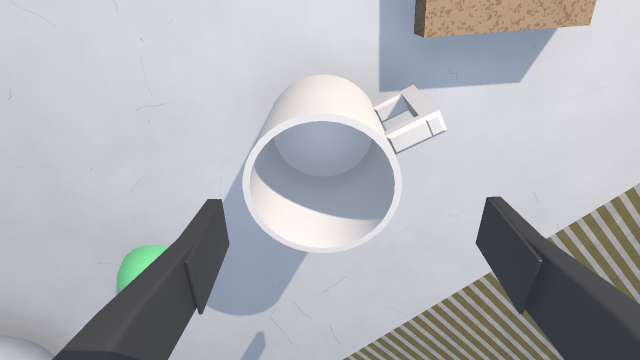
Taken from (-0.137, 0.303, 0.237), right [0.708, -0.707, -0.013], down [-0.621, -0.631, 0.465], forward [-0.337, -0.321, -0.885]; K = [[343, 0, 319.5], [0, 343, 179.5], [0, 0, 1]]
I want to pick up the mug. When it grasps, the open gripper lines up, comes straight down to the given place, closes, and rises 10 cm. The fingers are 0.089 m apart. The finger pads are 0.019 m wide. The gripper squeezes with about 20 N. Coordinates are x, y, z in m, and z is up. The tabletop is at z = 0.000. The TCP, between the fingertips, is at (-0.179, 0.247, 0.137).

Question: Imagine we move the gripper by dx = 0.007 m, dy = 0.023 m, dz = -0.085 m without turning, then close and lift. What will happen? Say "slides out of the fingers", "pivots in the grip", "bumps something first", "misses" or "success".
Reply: bumps something first

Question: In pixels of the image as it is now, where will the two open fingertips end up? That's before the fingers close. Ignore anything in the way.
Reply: (240, 100) and (404, 97)

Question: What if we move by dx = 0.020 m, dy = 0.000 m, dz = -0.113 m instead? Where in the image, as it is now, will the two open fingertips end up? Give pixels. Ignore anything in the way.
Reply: (292, 99) and (435, 97)

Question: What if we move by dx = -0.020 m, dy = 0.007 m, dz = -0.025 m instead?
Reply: (198, 206) and (405, 205)

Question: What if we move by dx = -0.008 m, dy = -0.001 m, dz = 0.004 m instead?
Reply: (212, 242) and (467, 241)

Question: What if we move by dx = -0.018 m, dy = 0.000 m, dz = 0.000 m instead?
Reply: (195, 251) and (436, 250)

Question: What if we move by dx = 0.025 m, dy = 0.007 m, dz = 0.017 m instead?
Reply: (246, 191) and (572, 188)

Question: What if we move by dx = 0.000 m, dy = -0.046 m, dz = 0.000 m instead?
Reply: (318, 291) and (546, 290)

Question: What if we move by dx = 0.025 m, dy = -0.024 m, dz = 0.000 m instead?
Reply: (323, 221) and (581, 219)

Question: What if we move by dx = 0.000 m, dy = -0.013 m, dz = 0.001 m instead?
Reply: (254, 245) and (501, 243)
